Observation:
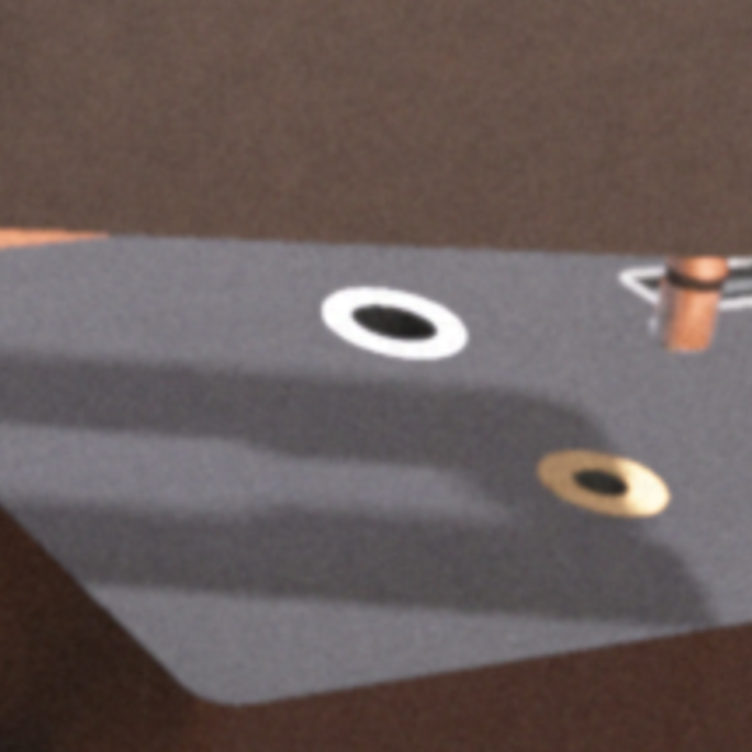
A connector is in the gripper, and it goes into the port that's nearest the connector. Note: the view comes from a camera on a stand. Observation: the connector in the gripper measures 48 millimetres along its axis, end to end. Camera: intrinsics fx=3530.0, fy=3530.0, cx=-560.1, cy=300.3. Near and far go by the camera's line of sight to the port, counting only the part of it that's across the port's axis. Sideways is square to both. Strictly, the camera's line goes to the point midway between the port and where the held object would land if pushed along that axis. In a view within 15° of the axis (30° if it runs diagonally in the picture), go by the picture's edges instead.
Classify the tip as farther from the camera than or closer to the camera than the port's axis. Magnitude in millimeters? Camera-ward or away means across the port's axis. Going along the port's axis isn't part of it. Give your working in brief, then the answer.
Tip at x=679, y=344, port at x=601, y=483
Gap along the axis ≈ 12.5 mm
Pushed straight in, it lands at x=627, y=524
Its miss has a component of 33.5 px closer to the camera
Scale that way ≈ 7.22 px/mm
Offset = 33.5 / 7.22 = 4.6 mm
So: closer, 4.6 mm
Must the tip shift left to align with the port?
yes
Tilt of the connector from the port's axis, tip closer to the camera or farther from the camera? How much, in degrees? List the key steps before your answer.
If it were straight, the connector would be seen about 66° from end-on
It's seen about 67° from end-on
Its top leans 67 - 66 = 1° farther from the camera, so its tip points closer to the camera
So: closer, 1°
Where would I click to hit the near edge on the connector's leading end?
x=676, y=352
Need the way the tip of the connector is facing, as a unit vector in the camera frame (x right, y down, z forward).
[-0.05, 0.90, 0.43]
